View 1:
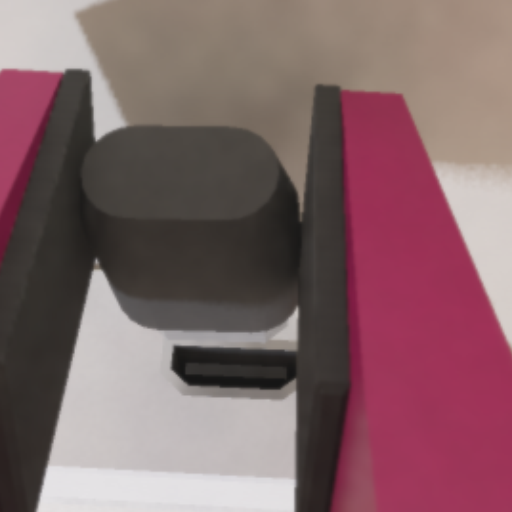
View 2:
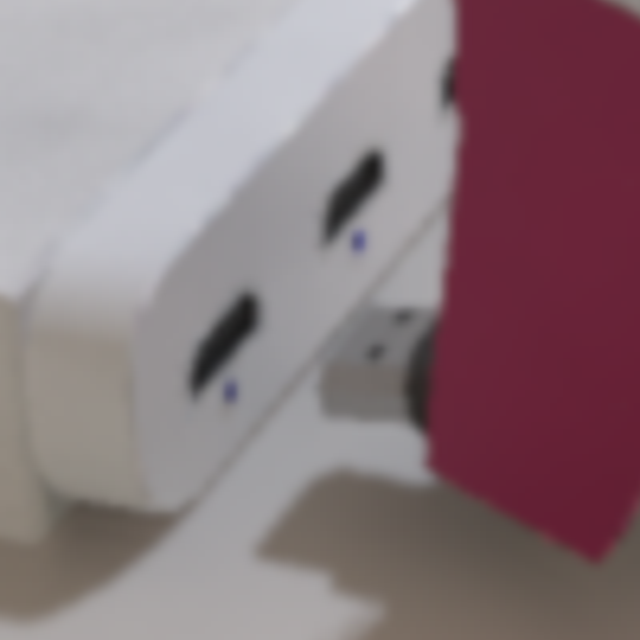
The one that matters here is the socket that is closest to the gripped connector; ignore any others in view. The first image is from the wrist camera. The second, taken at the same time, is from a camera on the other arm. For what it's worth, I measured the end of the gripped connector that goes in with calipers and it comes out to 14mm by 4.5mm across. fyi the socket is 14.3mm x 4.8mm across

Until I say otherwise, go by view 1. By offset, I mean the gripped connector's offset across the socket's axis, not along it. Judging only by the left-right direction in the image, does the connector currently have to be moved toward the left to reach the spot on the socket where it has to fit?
No
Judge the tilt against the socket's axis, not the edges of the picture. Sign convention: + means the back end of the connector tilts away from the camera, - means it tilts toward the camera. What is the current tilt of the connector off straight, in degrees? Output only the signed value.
-6
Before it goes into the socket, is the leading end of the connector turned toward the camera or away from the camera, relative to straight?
away
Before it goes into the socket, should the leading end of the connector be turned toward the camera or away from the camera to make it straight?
toward
